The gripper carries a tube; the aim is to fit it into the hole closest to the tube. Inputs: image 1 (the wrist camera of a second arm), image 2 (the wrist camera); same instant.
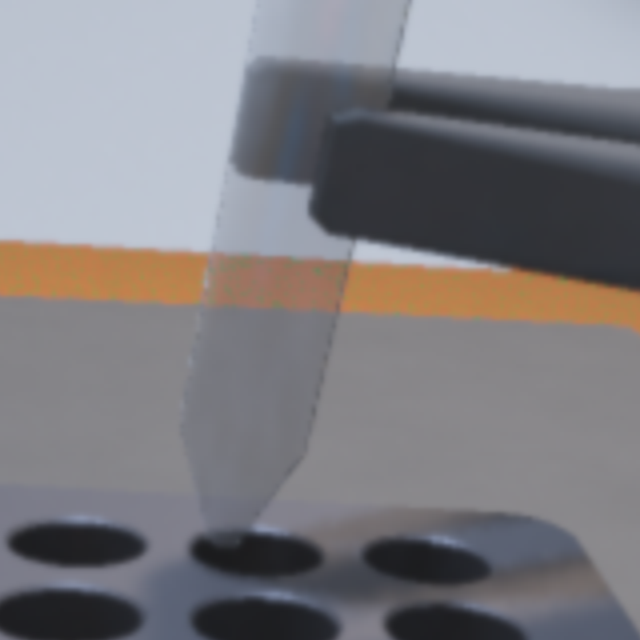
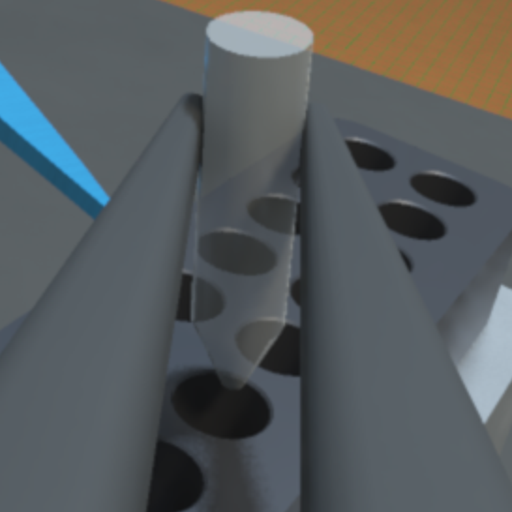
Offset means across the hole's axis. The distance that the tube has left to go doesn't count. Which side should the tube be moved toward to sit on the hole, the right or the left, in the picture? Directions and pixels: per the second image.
left
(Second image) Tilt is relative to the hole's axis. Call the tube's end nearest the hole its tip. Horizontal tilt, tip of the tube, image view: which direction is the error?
Right
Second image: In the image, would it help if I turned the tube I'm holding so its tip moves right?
No
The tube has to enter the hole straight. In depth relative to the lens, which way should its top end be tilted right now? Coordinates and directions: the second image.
Away from the lens
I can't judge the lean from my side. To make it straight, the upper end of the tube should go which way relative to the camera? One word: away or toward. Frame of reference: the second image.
away
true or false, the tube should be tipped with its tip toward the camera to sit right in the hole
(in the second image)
true
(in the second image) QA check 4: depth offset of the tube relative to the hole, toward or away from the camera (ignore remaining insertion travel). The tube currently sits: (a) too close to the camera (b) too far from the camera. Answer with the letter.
b
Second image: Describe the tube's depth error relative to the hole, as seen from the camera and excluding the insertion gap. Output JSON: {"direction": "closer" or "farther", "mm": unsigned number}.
{"direction": "farther", "mm": 4}
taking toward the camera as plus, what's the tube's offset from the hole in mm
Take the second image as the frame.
-4 mm
